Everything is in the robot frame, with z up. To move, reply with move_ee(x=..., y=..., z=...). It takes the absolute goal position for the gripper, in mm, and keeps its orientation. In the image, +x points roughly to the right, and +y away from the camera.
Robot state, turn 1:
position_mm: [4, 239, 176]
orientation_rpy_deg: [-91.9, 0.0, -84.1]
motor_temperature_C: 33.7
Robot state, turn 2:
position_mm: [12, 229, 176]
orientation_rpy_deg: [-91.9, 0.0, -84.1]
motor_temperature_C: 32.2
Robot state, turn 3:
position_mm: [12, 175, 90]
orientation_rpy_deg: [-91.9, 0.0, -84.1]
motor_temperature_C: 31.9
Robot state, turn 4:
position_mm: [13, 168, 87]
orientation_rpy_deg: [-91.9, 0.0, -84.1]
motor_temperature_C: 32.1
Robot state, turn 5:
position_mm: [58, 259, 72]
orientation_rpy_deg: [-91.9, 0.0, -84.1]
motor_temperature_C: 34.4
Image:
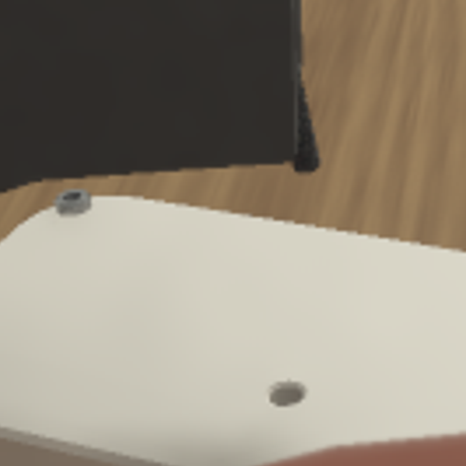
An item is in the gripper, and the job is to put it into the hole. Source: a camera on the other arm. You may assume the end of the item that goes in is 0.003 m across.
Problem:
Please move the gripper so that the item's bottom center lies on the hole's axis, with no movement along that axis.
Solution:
move_ee(x=54, y=257, z=72)
